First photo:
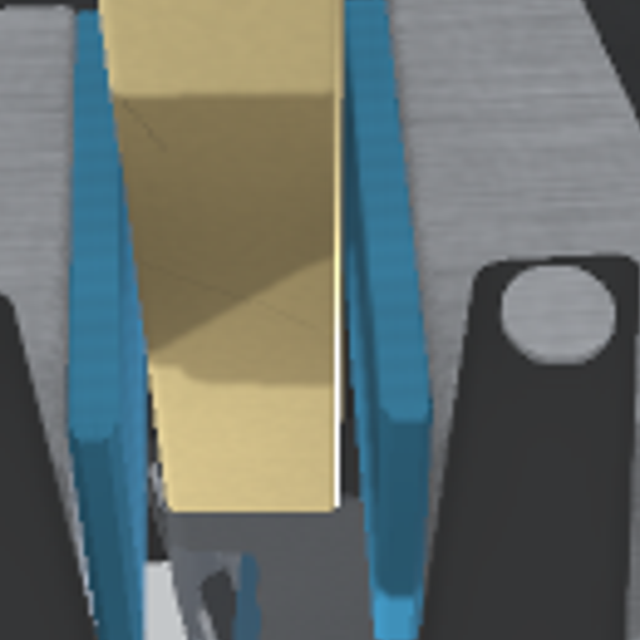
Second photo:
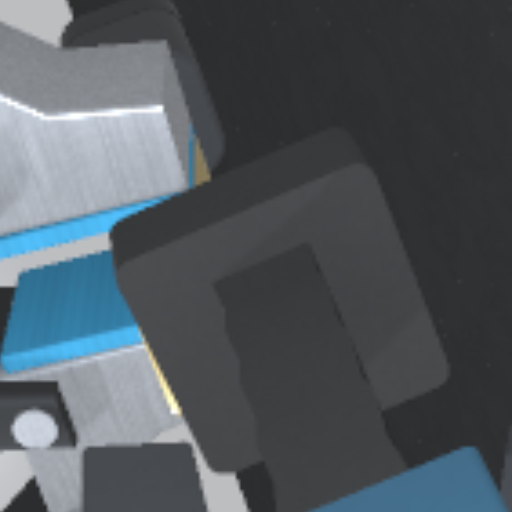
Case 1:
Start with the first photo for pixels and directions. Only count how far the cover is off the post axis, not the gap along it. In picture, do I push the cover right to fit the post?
No
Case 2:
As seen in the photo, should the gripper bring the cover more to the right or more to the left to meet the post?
It should bring it more to the left.
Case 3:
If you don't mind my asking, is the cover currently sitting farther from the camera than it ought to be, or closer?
farther
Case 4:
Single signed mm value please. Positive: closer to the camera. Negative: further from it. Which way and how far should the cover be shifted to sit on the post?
6.8
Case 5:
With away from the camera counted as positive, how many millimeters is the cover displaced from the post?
6.8 mm
